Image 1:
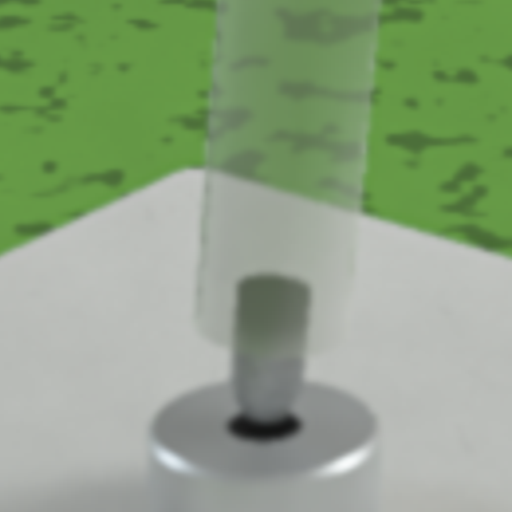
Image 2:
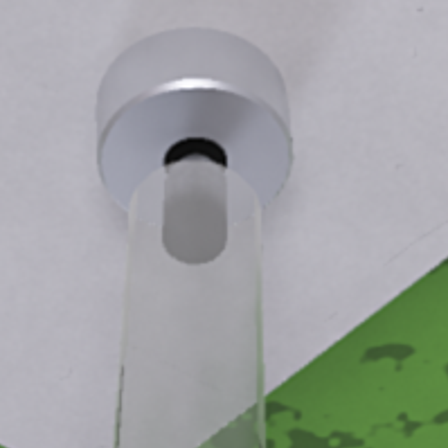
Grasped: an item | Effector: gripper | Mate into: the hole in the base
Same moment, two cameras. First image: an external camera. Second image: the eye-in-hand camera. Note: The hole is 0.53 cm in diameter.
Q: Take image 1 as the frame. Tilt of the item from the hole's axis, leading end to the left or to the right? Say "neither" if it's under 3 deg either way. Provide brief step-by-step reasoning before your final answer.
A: Leading end at [263, 411]
20 mm back along its center line: [287, 131]
If it were straight, that would be at [257, 137]
The difference has a component of 30.3 px to the right
At about 15.22 px/mm, that's 30.3 / 15.22 = 2.0 mm
Its rear end leans asin(2.0 / 20) = 6° that way, so its leading end points to the left
Answer: Left
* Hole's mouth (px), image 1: [264, 425]
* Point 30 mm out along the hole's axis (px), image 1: [255, 7]
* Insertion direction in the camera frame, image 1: [0.01, 0.88, 0.47]
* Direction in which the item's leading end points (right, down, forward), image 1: [-0.09, 0.90, 0.42]
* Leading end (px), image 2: [196, 170]
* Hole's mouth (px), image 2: [195, 162]
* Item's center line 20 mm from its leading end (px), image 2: [192, 330]
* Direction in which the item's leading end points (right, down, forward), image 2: [-0.02, -0.71, 0.70]
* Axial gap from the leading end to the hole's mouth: 1.0 mm
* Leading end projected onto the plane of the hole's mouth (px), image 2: [195, 162]
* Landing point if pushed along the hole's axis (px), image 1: [263, 425]
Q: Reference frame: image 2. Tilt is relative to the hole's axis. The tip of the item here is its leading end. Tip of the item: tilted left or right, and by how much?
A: Right by 3°
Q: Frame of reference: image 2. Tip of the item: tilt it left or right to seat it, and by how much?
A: Left by 3°
